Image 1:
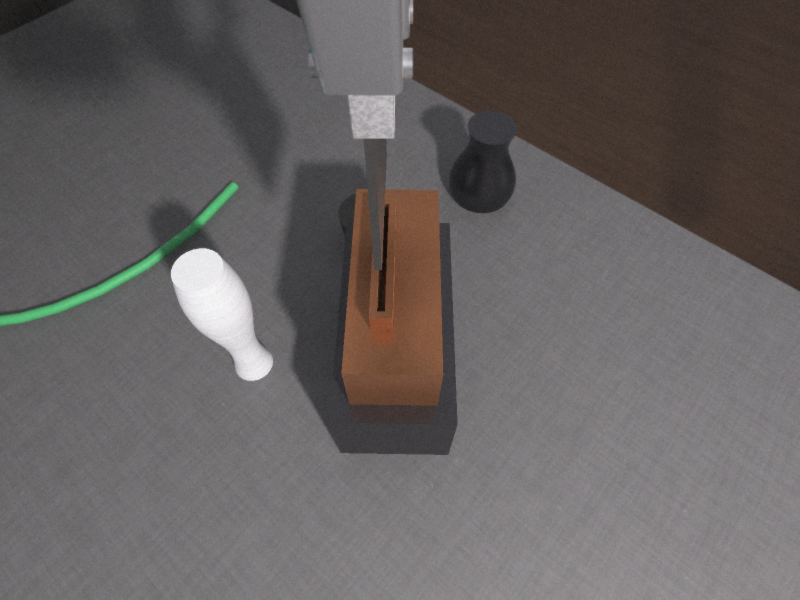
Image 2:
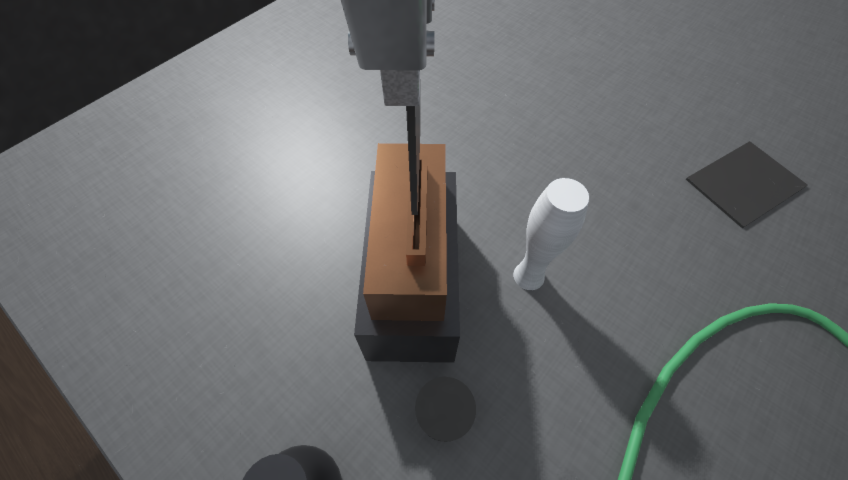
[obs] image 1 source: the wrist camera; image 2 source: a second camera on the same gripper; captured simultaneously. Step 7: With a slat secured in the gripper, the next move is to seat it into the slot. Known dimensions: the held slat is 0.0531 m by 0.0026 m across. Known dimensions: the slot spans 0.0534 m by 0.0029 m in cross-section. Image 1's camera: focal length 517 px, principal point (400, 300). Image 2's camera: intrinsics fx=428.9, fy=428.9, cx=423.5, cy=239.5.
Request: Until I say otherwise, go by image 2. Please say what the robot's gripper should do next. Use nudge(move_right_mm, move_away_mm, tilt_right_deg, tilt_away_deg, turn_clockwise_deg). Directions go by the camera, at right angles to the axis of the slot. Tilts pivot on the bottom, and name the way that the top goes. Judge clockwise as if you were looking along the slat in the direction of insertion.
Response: nudge(0.0, 0.0, 0, 0, 0)
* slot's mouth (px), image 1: (383, 253)
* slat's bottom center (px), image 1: (381, 208)
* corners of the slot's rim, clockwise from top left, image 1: (382, 203), (388, 203), (384, 311), (377, 310)
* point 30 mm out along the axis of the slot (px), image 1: (380, 203)
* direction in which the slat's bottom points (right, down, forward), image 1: [0.00, 0.51, 0.86]
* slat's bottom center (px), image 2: (416, 164)
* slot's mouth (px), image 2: (417, 201)
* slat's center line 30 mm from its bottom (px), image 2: (415, 111)
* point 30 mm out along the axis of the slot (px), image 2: (416, 160)
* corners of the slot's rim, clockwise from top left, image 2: (415, 159), (421, 159), (419, 249), (412, 249)
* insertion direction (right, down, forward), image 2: [0.00, 0.51, 0.86]
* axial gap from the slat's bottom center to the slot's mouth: 27.3 mm
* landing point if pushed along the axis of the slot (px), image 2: (417, 201)
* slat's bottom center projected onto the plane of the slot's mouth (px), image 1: (383, 253)
